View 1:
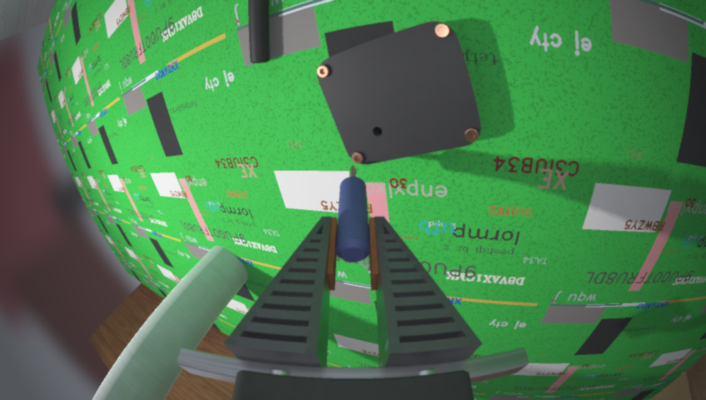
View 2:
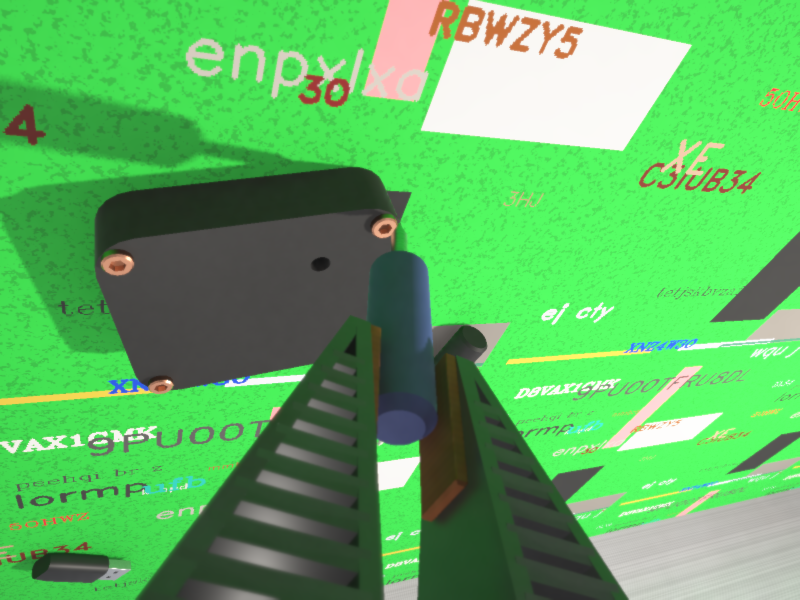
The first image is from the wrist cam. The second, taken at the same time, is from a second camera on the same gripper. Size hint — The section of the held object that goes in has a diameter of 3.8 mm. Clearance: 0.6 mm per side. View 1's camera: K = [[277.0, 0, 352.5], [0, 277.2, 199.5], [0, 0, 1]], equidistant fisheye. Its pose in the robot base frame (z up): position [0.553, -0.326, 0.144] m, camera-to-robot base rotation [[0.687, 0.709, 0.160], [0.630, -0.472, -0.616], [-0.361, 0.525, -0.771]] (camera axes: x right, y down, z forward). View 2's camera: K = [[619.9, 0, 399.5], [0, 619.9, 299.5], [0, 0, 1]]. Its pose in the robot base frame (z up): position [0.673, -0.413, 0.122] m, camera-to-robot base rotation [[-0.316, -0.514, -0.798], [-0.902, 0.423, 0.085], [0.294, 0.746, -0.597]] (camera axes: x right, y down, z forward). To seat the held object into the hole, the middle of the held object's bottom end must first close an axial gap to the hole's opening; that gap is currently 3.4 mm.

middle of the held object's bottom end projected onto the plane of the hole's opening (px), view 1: (355, 162)
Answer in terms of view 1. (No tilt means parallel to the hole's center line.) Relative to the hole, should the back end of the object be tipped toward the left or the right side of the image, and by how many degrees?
Toward the left side, 21 degrees
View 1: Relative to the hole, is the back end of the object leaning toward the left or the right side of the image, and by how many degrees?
Toward the right side, 21 degrees
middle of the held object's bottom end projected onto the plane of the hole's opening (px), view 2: (395, 214)
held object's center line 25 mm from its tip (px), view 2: (399, 286)
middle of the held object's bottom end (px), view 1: (353, 164)
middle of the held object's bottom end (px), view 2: (399, 223)
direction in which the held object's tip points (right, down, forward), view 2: [0.00, -0.62, 0.79]
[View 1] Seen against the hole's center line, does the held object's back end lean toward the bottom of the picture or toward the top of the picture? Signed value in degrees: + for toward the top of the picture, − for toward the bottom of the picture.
-4
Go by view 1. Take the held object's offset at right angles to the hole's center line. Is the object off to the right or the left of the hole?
It's off to the left.
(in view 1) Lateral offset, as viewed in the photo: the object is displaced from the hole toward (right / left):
Left
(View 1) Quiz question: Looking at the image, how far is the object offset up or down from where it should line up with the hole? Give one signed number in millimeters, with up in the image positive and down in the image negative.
-19.5 mm
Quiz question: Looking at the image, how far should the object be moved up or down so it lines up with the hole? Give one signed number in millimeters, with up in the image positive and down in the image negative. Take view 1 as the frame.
+19.5 mm
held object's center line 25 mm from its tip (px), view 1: (353, 192)
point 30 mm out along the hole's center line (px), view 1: (356, 154)
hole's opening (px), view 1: (377, 131)
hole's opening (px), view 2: (320, 264)
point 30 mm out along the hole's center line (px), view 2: (349, 360)
